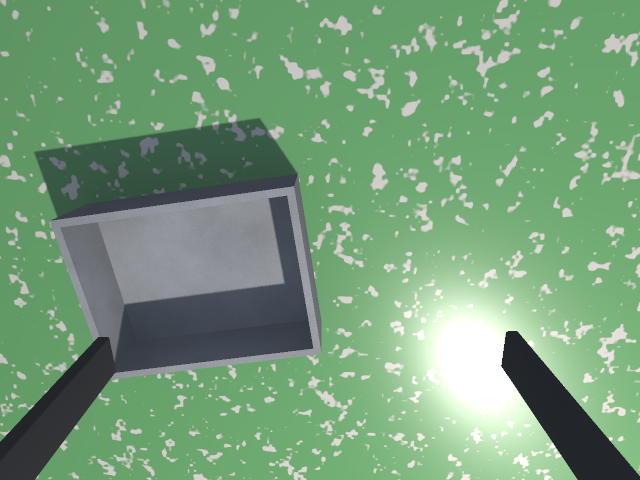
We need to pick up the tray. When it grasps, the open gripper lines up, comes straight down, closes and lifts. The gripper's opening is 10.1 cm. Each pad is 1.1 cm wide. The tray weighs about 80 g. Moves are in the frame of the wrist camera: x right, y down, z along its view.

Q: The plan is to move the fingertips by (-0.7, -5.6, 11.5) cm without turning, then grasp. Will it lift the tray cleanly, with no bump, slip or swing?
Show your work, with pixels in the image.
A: Open fingertips: (207, 191) and (395, 188)
Their height above the table: 1.2 cm
Way in: a finger hits the tray at (194, 208).
Answer: No

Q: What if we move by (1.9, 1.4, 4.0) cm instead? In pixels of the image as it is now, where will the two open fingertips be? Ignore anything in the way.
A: (222, 361) and (505, 357)

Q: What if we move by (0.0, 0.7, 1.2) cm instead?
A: (135, 364) and (483, 360)

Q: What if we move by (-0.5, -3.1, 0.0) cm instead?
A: (95, 236) and (483, 229)

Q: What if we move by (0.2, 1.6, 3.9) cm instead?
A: (175, 368) and (460, 364)
